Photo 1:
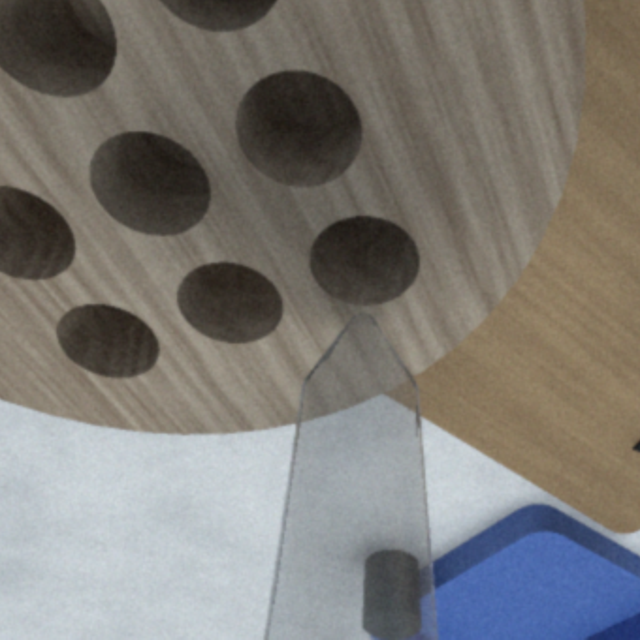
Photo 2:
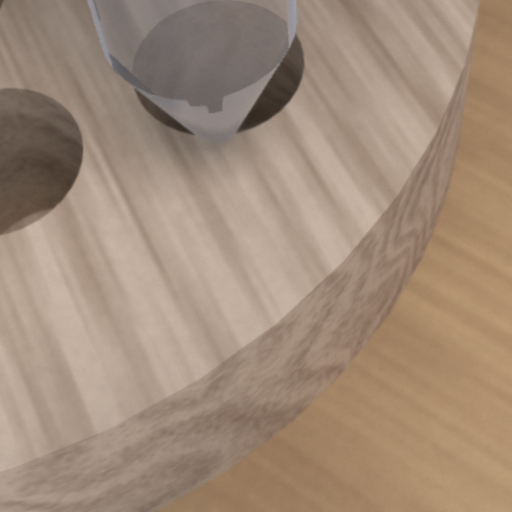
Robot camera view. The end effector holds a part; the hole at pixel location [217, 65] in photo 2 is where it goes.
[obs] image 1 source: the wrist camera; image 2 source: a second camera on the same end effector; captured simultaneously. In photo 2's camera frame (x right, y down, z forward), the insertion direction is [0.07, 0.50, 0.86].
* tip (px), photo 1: [362, 322]
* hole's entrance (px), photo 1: [364, 262]
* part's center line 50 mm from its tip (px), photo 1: [355, 526]
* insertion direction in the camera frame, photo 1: [0.01, -0.48, 0.87]
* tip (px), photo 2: [216, 125]
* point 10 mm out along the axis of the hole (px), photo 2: [210, 21]
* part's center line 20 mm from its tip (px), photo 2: [200, 34]
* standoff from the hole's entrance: 5 mm
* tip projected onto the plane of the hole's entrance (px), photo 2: [219, 143]
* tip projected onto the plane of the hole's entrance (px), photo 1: [363, 309]

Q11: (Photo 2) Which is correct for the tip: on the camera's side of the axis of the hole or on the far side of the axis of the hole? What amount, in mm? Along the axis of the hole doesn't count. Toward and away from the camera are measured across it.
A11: camera's side, 15 mm

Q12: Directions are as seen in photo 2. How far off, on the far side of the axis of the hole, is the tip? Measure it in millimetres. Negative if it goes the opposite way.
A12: -15

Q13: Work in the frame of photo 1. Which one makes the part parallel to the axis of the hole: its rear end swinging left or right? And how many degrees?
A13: left, 1°
